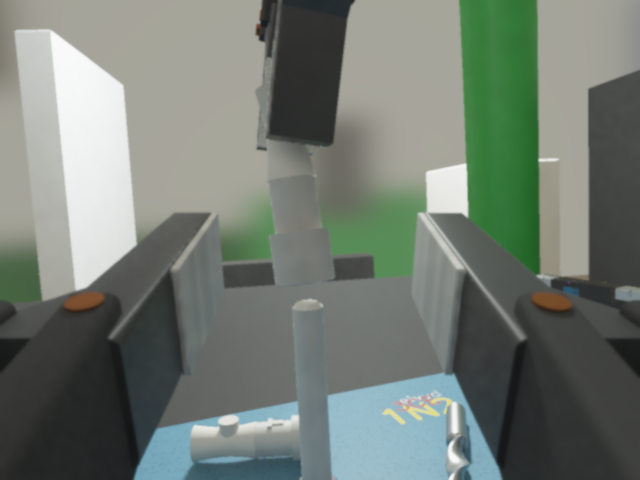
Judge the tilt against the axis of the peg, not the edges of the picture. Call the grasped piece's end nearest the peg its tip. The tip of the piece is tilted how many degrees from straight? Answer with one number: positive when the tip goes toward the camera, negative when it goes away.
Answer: +4°

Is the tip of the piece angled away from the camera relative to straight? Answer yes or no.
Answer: no

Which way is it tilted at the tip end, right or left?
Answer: right

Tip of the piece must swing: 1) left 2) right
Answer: 1

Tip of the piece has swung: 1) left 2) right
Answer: 2
